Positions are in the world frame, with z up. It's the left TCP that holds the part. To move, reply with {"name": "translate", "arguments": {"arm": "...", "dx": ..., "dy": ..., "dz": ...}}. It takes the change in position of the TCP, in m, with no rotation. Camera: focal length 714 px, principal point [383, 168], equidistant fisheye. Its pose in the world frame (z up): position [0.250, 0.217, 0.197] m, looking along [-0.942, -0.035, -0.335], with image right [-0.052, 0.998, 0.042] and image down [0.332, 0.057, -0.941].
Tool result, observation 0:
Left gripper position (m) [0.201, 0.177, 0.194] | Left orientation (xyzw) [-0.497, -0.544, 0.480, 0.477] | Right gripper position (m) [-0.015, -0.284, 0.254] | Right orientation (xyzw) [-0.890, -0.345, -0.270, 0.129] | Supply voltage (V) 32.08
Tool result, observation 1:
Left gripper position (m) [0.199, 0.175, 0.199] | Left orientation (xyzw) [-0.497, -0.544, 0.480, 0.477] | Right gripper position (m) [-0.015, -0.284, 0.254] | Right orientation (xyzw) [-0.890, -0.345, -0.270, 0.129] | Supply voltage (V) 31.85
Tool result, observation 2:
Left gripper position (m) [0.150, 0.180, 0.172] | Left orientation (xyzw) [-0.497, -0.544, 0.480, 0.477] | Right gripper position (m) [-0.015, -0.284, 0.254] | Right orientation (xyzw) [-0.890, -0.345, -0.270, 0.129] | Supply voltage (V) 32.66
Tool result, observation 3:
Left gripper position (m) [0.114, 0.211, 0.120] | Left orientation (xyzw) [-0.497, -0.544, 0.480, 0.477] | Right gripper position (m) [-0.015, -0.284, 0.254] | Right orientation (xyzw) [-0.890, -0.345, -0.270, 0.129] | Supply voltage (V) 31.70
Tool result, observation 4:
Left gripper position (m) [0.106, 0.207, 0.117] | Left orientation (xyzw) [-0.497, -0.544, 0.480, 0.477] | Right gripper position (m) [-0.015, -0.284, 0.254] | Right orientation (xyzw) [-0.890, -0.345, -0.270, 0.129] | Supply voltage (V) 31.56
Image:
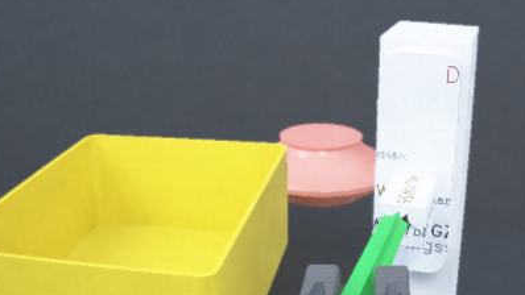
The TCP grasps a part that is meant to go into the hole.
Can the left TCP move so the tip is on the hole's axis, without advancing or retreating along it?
{"name": "translate", "arguments": {"arm": "left", "dx": 0.000, "dy": 0.002, "dz": -0.003}}

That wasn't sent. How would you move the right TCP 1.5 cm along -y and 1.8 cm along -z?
{"name": "translate", "arguments": {"arm": "right", "dx": 0.000, "dy": -0.015, "dz": -0.018}}
